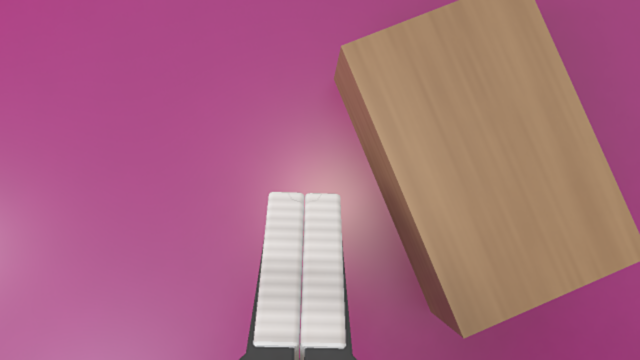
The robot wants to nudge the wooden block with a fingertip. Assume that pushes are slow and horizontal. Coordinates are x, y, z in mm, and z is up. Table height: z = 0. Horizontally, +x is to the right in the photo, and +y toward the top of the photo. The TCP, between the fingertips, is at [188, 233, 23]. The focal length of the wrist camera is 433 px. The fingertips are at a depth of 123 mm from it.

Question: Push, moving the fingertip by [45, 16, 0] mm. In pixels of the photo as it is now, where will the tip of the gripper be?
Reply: [459, 160]

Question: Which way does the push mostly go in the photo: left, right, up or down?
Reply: right

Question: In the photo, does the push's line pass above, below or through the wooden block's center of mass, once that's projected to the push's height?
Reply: Through it

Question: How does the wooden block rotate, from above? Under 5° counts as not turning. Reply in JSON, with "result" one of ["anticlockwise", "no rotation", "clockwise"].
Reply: {"result": "no rotation"}

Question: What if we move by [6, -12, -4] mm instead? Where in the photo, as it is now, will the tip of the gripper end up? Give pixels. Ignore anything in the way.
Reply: [323, 258]

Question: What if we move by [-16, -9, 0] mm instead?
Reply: [245, 247]

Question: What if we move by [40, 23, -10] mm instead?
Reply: [432, 142]

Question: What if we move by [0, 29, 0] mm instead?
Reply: [304, 115]

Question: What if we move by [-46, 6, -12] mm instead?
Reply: [153, 195]
